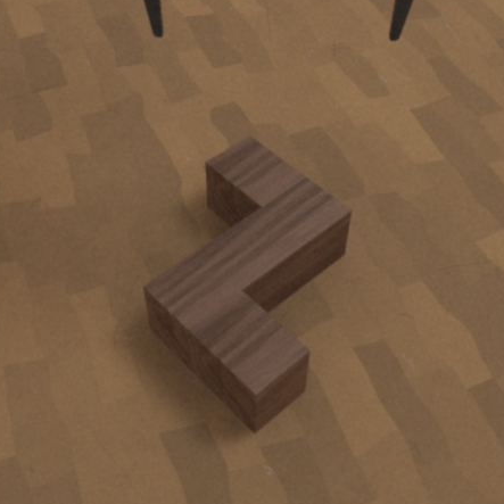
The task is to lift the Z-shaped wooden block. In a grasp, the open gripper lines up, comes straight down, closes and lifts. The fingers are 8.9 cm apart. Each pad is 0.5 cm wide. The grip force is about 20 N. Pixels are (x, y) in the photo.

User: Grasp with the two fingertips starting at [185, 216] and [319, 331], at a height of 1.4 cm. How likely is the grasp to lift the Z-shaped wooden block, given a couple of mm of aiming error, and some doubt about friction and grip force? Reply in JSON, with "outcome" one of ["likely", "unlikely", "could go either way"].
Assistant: {"outcome": "likely"}
